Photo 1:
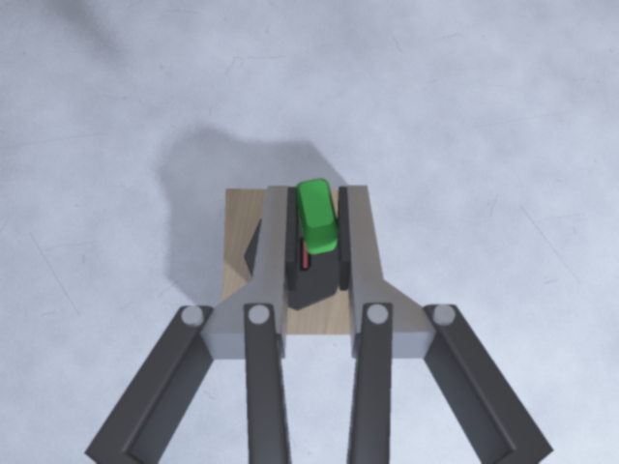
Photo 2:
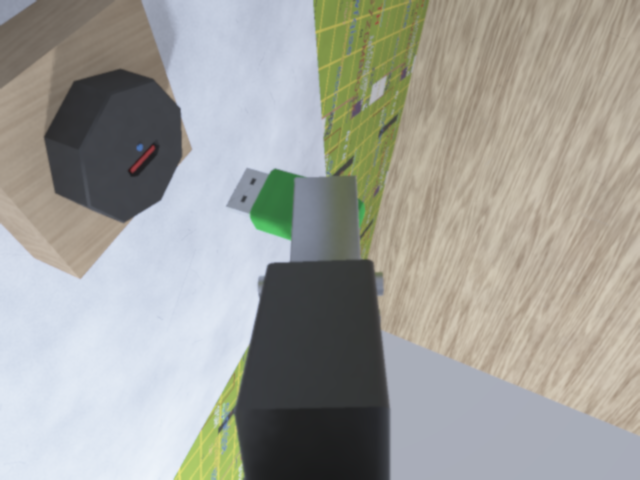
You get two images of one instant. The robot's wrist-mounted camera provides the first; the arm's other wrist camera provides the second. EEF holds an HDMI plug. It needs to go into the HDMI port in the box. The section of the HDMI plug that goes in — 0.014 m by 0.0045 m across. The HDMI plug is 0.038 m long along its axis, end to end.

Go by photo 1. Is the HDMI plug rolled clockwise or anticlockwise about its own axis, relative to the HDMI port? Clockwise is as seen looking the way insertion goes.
anticlockwise

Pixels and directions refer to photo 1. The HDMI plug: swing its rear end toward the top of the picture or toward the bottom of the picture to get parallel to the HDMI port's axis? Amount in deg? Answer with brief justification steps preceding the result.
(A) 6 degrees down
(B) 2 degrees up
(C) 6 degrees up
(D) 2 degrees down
Leading end at (316, 232)
30 mm back along its center line: (316, 210)
If it were straight, that would be at (321, 213)
The difference has a component of 2.7 px toward the top of the picture
At about 3.36 px/mm, that's 2.7 / 3.36 = 0.8 mm
Its rear end leans asin(0.8 / 30) = 2° that way, so its leading end points toward the bottom of the picture
Answer: D

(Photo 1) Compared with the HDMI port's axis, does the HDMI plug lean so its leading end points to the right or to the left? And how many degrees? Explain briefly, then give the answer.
Leading end at (316, 232)
30 mm back along its center line: (316, 210)
If it were straight, that would be at (321, 213)
The difference has a component of 4.3 px to the left
At about 3.45 px/mm, that's 4.3 / 3.45 = 1.2 mm
Its rear end leans asin(1.2 / 30) = 2° that way, so its leading end points to the right
Answer: 2 degrees right

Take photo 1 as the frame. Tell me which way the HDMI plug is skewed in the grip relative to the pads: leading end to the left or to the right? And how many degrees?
0 degrees

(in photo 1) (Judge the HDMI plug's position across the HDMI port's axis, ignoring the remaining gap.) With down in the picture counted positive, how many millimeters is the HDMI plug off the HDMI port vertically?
-3.5 mm

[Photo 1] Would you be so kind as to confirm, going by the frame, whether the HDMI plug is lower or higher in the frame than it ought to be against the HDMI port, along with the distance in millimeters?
Higher, 3.5 mm

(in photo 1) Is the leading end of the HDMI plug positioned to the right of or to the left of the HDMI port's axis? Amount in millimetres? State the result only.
3.6 mm right

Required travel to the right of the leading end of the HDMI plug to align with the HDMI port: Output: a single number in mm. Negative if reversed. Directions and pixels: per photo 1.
-3.6

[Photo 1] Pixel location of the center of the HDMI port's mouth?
(305, 253)

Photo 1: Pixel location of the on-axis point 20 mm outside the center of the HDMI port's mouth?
(306, 246)

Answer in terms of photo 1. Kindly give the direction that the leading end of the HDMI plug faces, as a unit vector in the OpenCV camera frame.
[0.00, 0.21, 0.98]

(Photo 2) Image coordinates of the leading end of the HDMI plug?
(238, 190)

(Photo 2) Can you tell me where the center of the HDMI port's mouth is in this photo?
(145, 159)

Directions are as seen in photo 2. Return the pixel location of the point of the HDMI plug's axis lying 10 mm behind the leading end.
(267, 199)

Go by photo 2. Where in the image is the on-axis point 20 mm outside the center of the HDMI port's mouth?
(200, 179)

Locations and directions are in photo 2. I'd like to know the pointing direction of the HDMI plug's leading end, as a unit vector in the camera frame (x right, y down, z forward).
[-0.92, -0.29, 0.27]

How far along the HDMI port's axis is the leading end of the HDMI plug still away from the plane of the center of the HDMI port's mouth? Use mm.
30.0 mm

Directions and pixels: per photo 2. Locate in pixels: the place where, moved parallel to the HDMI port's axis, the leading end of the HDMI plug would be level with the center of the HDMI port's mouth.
(155, 160)

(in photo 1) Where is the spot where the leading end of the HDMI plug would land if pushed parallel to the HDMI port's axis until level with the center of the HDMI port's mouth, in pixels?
(314, 245)

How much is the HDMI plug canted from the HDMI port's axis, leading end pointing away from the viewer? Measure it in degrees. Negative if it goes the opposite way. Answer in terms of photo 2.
1

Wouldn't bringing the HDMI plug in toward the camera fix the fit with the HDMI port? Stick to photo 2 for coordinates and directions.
Yes
